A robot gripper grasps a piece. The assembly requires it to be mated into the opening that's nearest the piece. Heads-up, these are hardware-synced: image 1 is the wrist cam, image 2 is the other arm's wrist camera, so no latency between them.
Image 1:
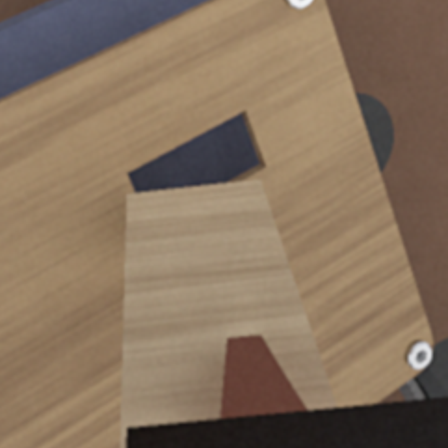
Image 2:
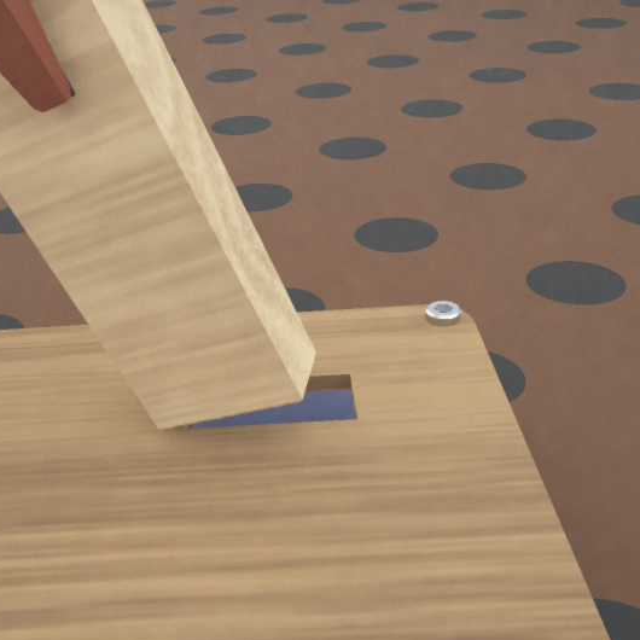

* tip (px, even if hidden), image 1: (196, 211)
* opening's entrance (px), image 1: (199, 170)
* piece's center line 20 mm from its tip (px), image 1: (204, 265)
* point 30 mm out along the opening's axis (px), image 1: (272, 215)
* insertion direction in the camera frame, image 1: [-0.40, -0.15, 0.91]
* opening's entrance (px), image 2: (272, 400)
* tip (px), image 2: (239, 396)
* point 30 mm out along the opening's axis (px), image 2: (261, 231)
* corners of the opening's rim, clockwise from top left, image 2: (193, 382), (349, 374), (357, 419), (188, 428)
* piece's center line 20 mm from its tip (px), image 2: (181, 295)
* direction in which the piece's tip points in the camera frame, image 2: [0.42, 0.72, 0.56]
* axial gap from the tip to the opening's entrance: 4.6 mm
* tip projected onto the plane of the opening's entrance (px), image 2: (242, 420)
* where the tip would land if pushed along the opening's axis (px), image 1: (186, 204)

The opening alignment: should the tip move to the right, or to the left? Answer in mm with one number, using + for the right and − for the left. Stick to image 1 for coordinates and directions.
+2.7

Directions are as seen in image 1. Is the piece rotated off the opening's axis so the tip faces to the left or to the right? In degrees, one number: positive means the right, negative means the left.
+19

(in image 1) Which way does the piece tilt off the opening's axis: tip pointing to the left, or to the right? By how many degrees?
19° right

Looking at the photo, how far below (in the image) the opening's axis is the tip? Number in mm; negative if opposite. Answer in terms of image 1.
+6.7

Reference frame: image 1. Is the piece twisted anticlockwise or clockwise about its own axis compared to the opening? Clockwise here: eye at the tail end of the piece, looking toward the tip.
clockwise

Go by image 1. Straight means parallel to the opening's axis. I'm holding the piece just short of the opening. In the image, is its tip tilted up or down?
Up

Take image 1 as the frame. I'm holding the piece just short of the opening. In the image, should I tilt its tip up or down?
Down

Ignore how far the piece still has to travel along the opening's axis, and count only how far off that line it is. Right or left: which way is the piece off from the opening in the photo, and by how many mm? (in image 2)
Left, 5.2 mm
